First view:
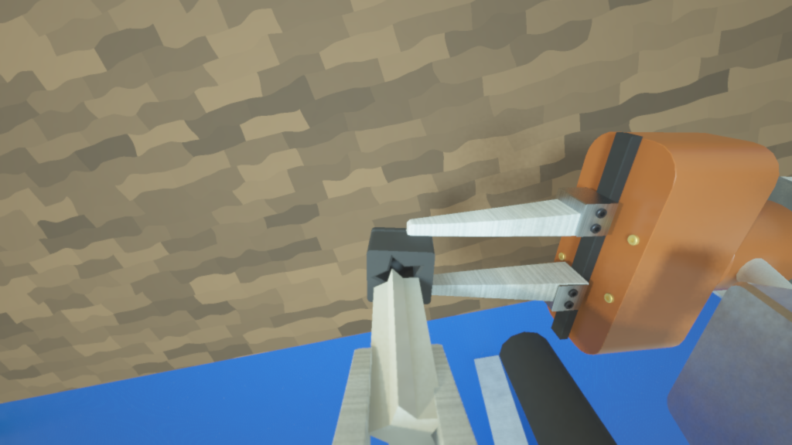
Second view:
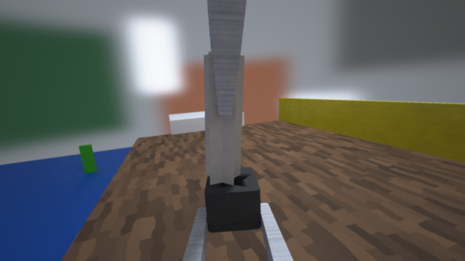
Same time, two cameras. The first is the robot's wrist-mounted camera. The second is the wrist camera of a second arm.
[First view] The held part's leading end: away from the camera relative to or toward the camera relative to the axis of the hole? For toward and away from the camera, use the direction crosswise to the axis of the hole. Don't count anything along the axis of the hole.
away
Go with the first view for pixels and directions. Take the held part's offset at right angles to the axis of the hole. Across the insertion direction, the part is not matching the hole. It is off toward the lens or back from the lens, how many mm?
Back from the lens, 4.9 mm.
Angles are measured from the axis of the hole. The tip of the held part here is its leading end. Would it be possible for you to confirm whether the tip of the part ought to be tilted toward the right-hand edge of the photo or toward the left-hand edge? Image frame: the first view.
It ought to be tilted toward the right-hand edge.
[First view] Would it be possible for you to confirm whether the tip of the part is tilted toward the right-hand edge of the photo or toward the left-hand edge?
It is tilted toward the left-hand edge.
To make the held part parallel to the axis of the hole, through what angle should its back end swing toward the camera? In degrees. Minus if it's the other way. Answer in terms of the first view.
-4
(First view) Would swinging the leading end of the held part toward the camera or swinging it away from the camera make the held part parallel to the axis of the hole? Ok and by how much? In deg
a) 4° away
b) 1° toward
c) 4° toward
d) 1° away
c
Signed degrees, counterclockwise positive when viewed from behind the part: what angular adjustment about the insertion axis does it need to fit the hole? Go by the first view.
+3
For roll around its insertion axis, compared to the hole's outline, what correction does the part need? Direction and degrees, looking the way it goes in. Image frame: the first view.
Counterclockwise 3°
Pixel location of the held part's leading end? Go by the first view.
(397, 288)
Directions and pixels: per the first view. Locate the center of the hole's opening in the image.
(399, 278)
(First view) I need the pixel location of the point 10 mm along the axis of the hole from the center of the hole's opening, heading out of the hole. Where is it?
(399, 292)
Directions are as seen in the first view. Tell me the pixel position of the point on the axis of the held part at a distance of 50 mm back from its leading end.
(404, 381)
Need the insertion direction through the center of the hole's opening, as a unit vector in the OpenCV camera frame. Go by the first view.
[0.03, -0.44, 0.90]
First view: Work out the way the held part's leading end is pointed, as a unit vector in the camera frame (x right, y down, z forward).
[-0.03, -0.37, 0.93]
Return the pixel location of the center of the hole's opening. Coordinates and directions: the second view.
(231, 178)
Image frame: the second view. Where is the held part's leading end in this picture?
(222, 177)
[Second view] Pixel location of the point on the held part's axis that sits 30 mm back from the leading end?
(223, 126)
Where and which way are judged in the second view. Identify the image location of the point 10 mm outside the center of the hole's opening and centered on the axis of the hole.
(230, 162)
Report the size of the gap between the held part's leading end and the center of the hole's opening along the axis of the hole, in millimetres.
1.1 mm
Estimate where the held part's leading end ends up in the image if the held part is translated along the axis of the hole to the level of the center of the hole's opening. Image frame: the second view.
(222, 178)
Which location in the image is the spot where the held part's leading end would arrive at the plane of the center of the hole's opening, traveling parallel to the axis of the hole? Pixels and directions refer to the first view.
(397, 287)
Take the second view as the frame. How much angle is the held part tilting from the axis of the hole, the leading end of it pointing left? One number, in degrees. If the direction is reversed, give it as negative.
4
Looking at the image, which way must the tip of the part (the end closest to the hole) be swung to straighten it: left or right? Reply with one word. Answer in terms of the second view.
right
